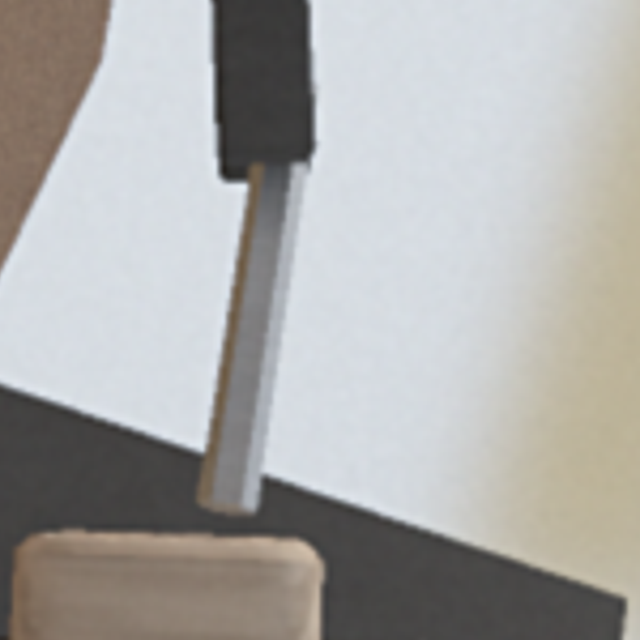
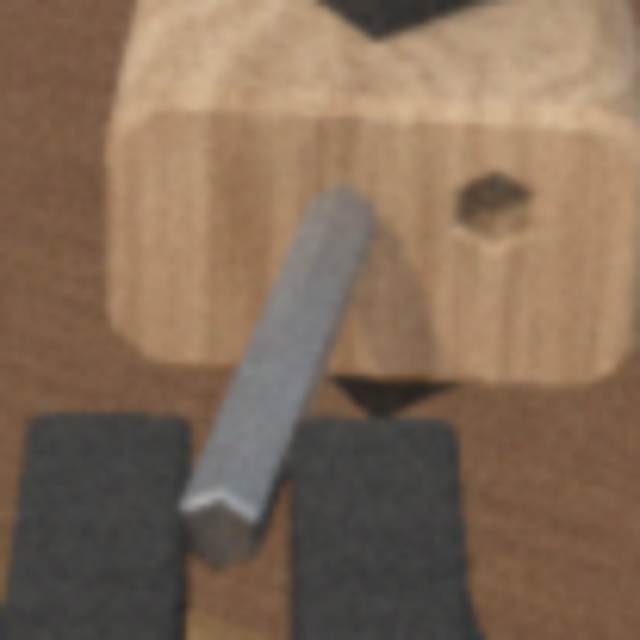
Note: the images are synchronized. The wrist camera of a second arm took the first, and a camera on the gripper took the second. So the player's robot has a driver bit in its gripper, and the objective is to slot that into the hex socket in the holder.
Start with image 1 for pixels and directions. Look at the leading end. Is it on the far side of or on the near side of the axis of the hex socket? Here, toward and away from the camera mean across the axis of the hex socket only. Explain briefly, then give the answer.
Image 1: leading end at (225, 509), hex socket at (215, 540)
Image 2: leading end at (343, 215), hex socket at (495, 212)
Let g be the gap along the axis, d the offset away from image 1's camera, and s the offset to the right in image 1
s ≈ 0.7 mm
In image 1 it looks 2.0 mm out along the axis: 1.0 g + 0.01 d = 2.0
In image 2 it looks -8.3 mm across the axis (right is positive): -1.0 d + 0.05 s = -8.3
Solving: g = 1.9 mm, d = 8.3 mm
=> Far side
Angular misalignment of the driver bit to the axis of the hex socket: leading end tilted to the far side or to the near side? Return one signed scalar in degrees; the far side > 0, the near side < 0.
-8
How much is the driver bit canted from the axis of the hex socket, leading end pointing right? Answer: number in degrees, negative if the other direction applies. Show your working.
Leading end at (225, 509)
20 mm back along its center line: (269, 229)
If it were straight, that would be at (232, 217)
The difference has a component of 37.2 px right
At about 13.99 px/mm, that's 37.2 / 13.99 = 2.7 mm
Its back end leans asin(2.7 / 20) = 8° that way, so its leading end points left
=> -8
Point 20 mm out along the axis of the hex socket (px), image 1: (222, 227)
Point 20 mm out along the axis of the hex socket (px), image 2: (499, 445)
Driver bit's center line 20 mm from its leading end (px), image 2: (271, 399)
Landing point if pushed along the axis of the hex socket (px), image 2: (345, 196)
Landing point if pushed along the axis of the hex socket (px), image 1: (225, 539)
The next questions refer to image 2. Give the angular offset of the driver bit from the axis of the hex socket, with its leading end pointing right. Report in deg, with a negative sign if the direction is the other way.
8
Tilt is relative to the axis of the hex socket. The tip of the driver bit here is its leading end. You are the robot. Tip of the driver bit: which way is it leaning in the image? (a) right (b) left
a
